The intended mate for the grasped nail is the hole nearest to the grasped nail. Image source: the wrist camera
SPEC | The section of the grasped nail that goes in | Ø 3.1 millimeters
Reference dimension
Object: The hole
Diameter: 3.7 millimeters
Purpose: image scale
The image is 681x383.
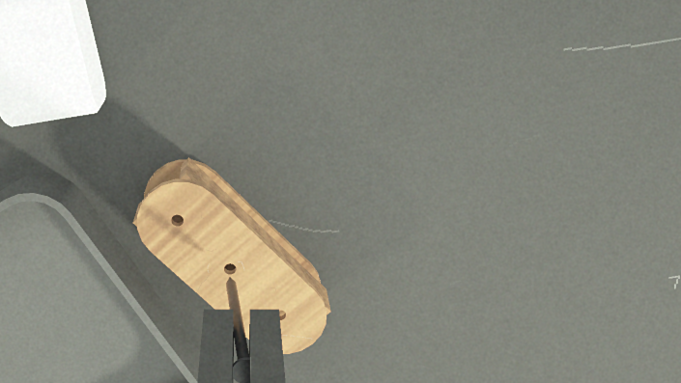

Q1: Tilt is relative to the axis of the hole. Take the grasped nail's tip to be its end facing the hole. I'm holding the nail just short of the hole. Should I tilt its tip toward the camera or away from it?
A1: Toward the camera.

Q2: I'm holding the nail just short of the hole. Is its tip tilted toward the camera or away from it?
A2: Away from the camera.

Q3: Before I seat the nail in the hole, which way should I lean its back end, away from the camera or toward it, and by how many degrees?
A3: Away from the camera, by 2 degrees.

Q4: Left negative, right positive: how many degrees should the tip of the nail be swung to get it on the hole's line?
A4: 5°

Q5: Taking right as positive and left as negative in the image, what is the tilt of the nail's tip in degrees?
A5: -5°

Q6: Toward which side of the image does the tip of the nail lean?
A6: Left
